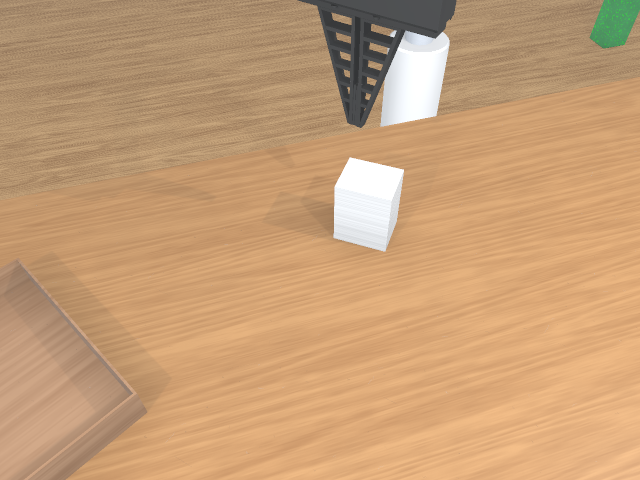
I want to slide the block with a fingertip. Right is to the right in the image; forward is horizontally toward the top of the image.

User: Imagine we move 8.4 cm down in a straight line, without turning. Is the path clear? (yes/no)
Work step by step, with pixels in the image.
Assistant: Path of the gripper's tip: (356, 123) to (352, 194)
Height above the table: 13.4 cm to 5.1 cm
After 6.3 cm, a finger hits the block at (354, 176).
Answer: no
